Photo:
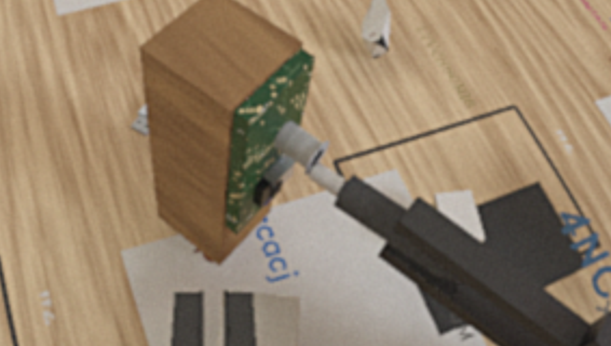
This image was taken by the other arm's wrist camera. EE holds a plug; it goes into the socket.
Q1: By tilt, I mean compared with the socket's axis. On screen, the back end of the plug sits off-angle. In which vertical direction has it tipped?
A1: Up

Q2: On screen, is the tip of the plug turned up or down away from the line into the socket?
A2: down

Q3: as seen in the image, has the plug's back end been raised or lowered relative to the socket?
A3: it's been raised.

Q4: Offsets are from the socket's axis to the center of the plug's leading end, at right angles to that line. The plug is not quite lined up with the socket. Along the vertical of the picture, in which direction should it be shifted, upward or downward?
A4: Upward

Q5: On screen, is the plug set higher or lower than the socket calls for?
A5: lower
